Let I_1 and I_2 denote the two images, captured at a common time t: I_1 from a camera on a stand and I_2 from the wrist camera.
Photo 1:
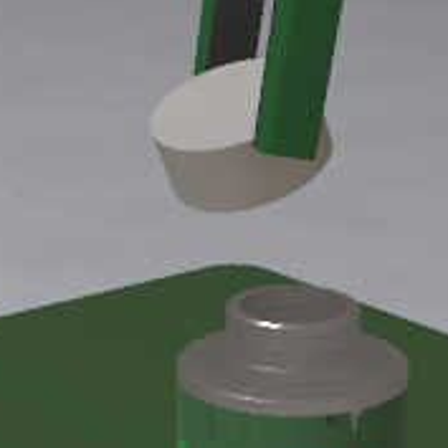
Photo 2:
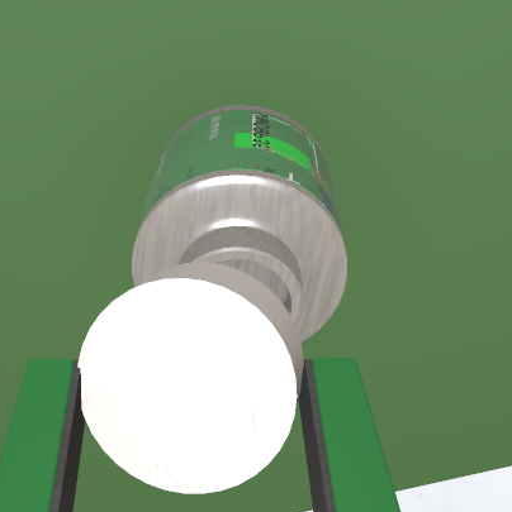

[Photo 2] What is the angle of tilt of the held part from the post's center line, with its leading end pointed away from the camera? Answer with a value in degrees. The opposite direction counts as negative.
21
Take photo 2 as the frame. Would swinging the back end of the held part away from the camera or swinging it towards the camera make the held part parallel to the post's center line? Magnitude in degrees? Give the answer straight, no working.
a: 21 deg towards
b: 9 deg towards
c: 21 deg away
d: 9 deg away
c
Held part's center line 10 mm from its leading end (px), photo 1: (238, 123)
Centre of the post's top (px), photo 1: (293, 304)
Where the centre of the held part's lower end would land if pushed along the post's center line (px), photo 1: (253, 316)
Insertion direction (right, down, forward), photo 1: [-0.05, 0.91, 0.41]
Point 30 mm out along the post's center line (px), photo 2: (233, 398)
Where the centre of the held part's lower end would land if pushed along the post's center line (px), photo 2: (213, 262)
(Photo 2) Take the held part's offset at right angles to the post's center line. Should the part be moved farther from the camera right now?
Yes
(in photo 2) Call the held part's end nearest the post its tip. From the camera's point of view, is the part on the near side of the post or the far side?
The near side.
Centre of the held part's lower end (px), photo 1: (253, 165)
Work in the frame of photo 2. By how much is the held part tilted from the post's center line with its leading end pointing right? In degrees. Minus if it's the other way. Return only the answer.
9
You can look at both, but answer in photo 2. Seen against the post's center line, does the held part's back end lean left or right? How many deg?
Left, 9 deg
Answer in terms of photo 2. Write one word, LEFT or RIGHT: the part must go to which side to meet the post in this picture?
RIGHT
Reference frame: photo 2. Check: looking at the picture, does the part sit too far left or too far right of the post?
Too far left
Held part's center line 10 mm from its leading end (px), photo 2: (190, 378)
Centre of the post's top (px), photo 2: (237, 305)
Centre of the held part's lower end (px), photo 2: (203, 359)
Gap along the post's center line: 32.6 mm
